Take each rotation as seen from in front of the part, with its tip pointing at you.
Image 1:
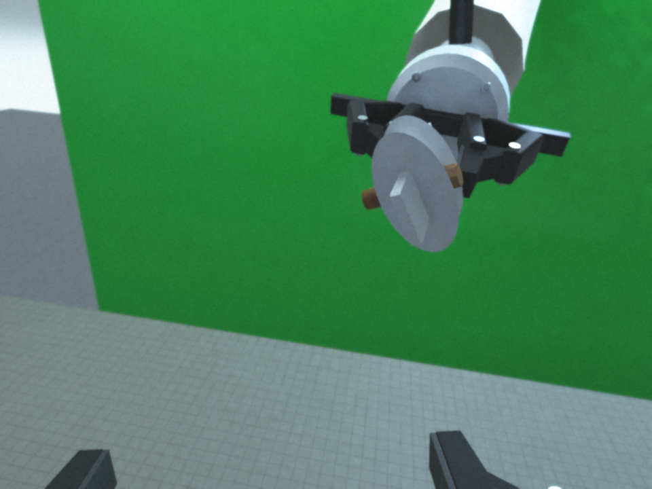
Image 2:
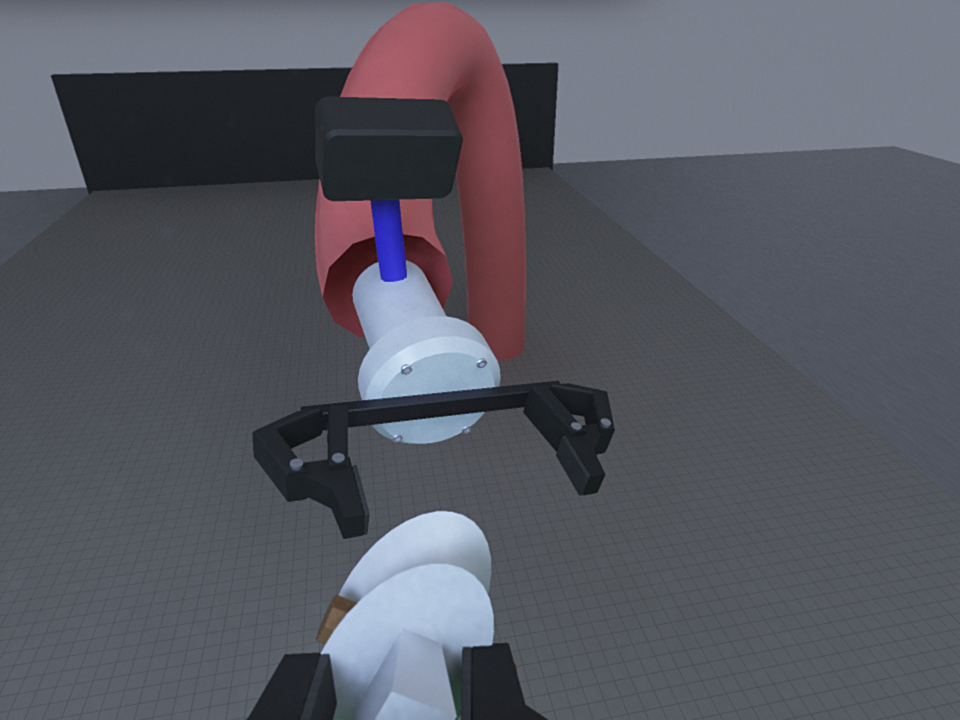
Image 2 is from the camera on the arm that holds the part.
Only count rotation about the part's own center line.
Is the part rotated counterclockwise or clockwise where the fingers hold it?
Counterclockwise

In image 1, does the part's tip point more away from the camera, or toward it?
Toward
